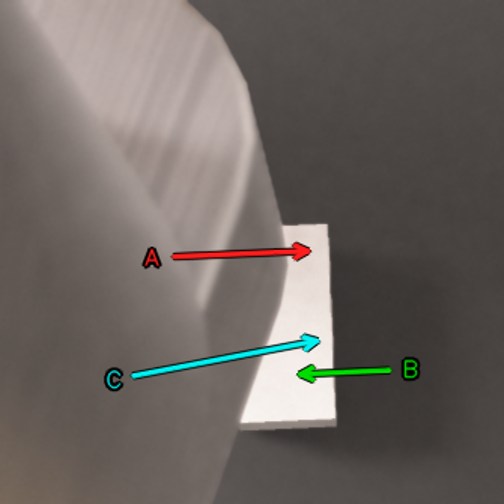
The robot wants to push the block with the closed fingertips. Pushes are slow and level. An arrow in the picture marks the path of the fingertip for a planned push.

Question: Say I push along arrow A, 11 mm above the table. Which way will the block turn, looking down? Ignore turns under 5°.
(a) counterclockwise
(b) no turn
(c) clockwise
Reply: c
